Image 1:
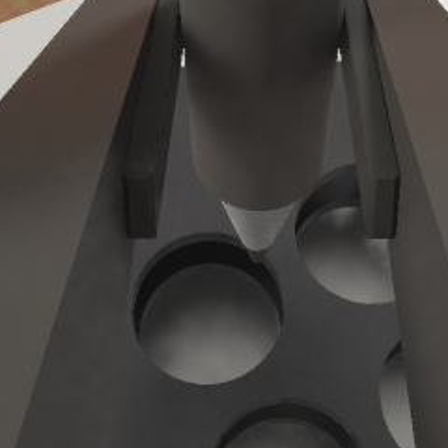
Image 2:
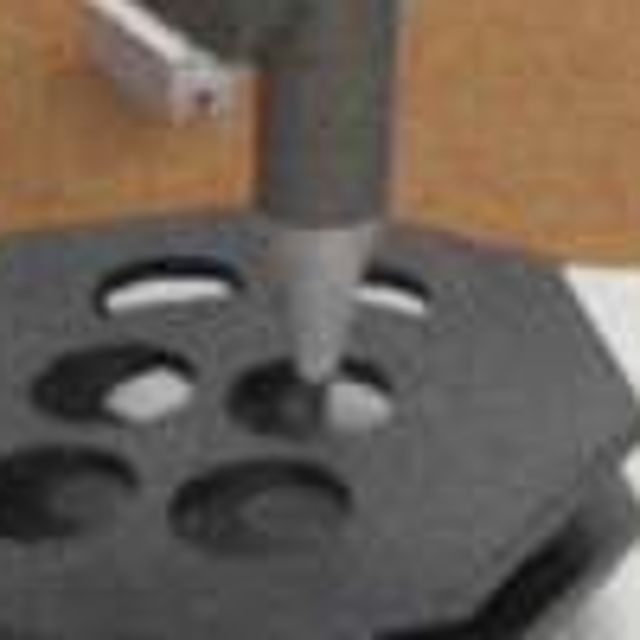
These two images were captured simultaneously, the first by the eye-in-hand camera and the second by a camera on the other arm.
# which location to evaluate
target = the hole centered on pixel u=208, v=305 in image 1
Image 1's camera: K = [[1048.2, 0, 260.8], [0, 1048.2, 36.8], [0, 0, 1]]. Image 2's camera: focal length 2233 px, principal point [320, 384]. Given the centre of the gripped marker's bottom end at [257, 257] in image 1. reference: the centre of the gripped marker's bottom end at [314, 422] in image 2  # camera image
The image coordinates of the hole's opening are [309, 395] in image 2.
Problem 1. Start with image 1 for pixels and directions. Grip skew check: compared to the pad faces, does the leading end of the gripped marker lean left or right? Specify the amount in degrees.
1° left

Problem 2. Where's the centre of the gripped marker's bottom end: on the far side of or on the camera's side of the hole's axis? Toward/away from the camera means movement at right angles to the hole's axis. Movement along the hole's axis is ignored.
Far side

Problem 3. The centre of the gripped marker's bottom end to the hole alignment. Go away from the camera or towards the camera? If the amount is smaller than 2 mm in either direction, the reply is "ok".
Towards

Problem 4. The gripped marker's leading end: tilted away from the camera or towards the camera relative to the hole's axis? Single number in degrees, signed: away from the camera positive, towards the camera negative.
-6

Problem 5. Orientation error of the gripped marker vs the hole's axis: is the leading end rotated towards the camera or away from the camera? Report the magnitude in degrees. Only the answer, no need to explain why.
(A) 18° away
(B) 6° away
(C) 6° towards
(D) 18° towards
C
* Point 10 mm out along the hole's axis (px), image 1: [206, 285]
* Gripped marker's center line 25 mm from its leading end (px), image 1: [258, 180]
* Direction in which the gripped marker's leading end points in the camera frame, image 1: [-0.01, 0.58, 0.81]
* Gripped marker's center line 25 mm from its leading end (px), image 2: [319, 254]
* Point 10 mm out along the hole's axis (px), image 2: [304, 329]
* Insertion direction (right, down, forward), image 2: [0.06, 0.87, 0.49]
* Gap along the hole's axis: 0.17 cm
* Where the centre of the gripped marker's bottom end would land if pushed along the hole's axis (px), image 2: [315, 433]
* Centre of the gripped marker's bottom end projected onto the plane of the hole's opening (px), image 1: [257, 261]

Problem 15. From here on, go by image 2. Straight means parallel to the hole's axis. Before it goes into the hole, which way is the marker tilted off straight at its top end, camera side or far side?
Camera side

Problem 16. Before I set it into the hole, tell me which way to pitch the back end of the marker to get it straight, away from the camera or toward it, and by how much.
Away from the camera by 3°
